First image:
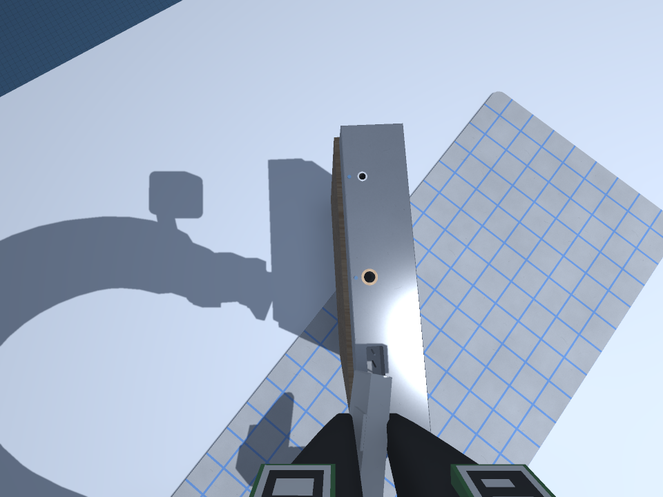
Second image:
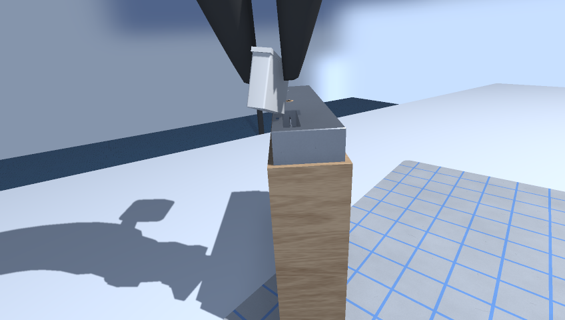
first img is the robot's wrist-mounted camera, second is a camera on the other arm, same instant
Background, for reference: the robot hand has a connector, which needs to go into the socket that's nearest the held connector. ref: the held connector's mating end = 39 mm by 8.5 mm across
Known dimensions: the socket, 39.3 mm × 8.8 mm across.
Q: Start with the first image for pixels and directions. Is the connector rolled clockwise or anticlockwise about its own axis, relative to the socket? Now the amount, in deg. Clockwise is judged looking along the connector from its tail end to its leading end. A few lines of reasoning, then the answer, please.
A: Across its leading end, its midline runs from [351, 468] to [362, 371]
Matched to the socket, that would run from [362, 467] to [352, 370]
So it's rolled about 15° clockwise
Answer: 15° clockwise
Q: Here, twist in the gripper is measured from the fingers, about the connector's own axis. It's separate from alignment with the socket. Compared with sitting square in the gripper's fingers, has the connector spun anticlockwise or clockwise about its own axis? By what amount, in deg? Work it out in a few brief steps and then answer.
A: Across its leading end, its midline runs from [351, 468] to [362, 371]
Square in the fingers, that would run from [358, 468] to [355, 370]
So it's rolled about 10° clockwise
Answer: 10° clockwise
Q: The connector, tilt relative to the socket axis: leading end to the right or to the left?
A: Left
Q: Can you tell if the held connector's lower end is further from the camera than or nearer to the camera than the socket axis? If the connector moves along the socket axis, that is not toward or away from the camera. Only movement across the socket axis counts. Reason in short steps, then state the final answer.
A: The first image: leading end at [357, 416], socket at [377, 386]
The second image: leading end at [267, 111], socket at [290, 118]
Let g be the gap along the axis, d the offset away from the first image's camera, and s the offset to the right in the first image
s ≈ -13.9 mm
In the first image it looks 7.2 mm out along the axis: 0.42 g + 0.9 d + 0.1 s = 7.2
In the second image it looks 4.0 mm out along the axis: 0.97 g - 0.22 d + 0.07 s = 4.0
Solving: g = 6.6 mm, d = 6.5 mm
Answer: Further
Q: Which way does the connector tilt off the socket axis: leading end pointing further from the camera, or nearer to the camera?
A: Further
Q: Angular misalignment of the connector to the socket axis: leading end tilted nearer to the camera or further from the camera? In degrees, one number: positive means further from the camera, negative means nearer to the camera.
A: 11
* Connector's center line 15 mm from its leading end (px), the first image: [367, 426]
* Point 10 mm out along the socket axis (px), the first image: [381, 396]
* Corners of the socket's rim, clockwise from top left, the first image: [366, 346], [383, 345], [389, 427], [371, 429]
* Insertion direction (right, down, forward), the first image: [-0.03, 0.10, 0.99]
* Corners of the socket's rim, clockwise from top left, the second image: [282, 111], [296, 110], [301, 126], [283, 127]
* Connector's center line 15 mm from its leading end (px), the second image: [271, 81]
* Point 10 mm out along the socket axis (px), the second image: [289, 99]
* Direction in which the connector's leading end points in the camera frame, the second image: [-0.13, 0.98, 0.15]
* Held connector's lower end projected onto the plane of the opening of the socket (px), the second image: [268, 123]
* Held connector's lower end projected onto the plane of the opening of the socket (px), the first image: [355, 409]
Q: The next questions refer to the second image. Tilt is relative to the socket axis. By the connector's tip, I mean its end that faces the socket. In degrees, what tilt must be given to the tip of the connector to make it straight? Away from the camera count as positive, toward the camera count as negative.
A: +14°
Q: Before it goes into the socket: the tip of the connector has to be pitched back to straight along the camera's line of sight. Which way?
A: Away from the lens
